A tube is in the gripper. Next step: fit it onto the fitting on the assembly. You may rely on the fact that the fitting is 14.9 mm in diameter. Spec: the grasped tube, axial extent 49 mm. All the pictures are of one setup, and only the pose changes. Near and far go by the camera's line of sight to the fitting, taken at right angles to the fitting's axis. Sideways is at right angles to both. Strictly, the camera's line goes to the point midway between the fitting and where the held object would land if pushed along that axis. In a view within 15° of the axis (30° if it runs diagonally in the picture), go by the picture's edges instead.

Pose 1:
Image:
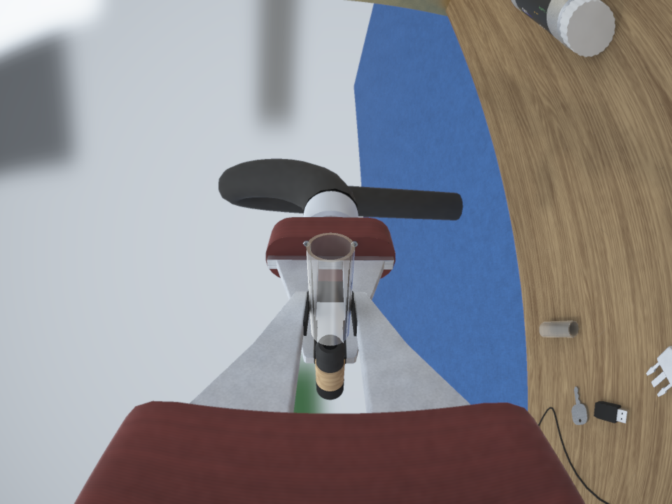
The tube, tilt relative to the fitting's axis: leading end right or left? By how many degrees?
0°
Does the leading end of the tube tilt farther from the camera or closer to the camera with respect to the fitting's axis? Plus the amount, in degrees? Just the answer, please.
0°
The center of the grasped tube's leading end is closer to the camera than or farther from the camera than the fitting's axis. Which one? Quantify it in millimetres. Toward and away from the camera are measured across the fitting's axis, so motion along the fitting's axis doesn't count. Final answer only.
0.0 mm
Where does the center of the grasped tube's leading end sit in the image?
[330, 330]

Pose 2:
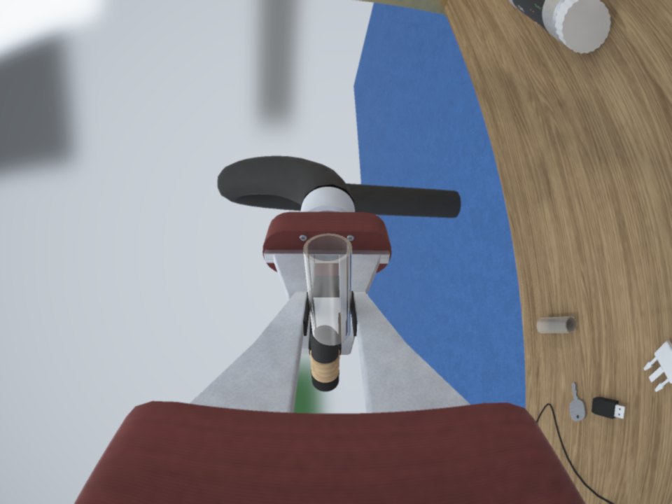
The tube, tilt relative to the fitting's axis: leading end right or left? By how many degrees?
right, 2°
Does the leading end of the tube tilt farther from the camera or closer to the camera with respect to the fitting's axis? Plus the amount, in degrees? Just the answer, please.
farther, 1°
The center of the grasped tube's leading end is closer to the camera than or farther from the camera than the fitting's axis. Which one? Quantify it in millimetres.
closer, 4.3 mm
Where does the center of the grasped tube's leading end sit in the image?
[331, 330]

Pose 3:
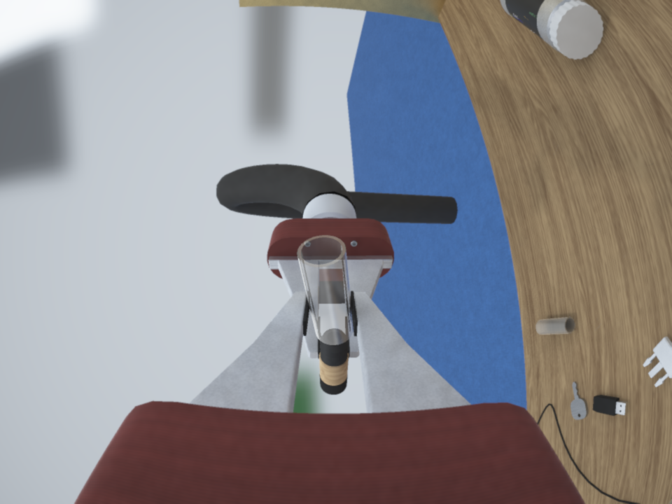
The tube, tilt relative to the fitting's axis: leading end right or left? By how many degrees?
right, 6°
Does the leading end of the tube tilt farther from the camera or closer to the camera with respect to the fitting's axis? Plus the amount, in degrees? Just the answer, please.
farther, 4°
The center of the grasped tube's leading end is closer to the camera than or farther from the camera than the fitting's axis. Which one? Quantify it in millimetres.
closer, 4.6 mm
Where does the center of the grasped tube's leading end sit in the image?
[334, 329]

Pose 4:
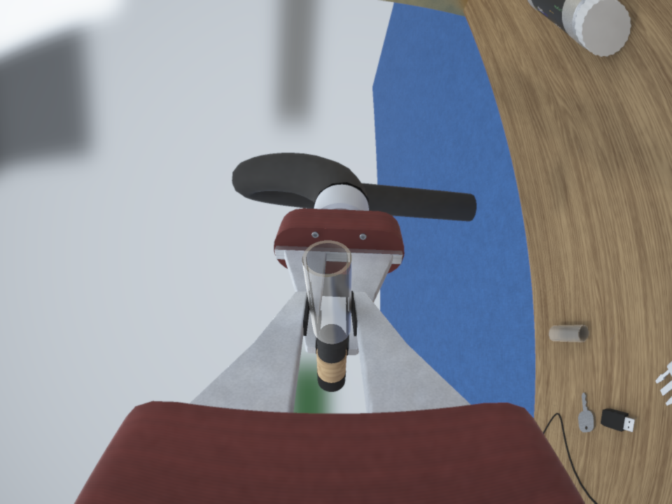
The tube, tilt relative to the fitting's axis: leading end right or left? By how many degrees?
right, 2°
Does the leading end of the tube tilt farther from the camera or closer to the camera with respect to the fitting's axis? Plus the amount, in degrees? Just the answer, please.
farther, 9°
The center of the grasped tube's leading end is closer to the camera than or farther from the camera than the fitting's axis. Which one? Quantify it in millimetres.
0.0 mm
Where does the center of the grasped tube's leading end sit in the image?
[332, 327]

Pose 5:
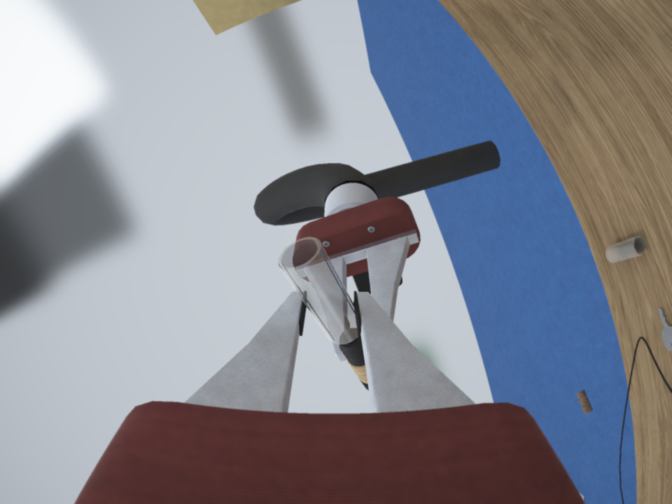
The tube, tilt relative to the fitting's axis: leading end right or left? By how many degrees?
0°
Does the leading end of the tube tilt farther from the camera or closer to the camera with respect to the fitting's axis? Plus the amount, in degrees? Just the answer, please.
0°
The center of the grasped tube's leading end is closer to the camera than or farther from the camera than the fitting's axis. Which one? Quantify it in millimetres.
closer, 0.2 mm
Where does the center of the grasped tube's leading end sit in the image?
[345, 328]
